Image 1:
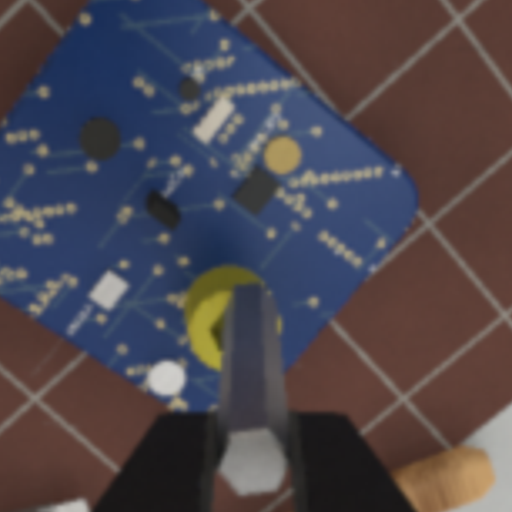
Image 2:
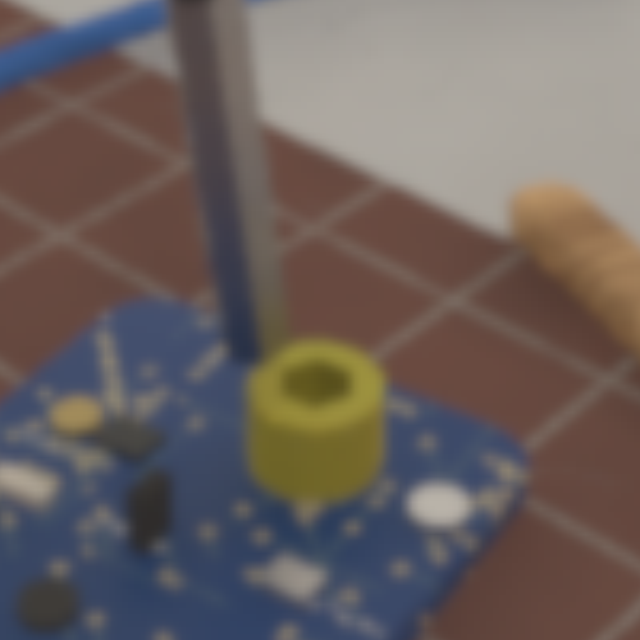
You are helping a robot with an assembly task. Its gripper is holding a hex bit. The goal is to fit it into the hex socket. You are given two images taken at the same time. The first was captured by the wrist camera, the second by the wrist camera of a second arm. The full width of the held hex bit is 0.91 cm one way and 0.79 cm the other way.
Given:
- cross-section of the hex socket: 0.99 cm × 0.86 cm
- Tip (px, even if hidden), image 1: (250, 304)
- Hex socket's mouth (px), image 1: (235, 331)
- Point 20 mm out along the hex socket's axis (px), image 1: (250, 378)
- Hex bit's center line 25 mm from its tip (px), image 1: (251, 347)
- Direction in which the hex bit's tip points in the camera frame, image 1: [0.00, -0.34, 0.94]
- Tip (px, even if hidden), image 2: (255, 344)
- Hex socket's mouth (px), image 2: (316, 383)
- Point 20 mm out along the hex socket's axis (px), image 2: (317, 248)
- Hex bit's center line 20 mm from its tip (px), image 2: (237, 223)
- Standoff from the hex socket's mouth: 5.0 mm
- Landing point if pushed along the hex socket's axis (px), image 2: (255, 376)
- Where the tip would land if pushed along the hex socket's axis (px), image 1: (246, 294)
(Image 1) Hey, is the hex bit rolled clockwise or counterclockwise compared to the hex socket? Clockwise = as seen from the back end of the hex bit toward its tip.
Counterclockwise
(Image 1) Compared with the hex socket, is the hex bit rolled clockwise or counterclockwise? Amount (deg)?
16.9 degrees counterclockwise
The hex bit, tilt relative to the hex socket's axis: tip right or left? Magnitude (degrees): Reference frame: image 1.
5.4 degrees right
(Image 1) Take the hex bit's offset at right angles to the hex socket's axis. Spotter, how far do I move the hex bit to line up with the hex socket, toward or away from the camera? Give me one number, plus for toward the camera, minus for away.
-6.2 mm
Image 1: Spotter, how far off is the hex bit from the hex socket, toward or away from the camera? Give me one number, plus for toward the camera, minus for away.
+6.2 mm
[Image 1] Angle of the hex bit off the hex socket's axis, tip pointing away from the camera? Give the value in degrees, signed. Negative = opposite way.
8.5
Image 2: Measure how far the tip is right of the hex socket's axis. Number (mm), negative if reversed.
-7.3
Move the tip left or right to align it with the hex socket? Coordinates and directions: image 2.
Right
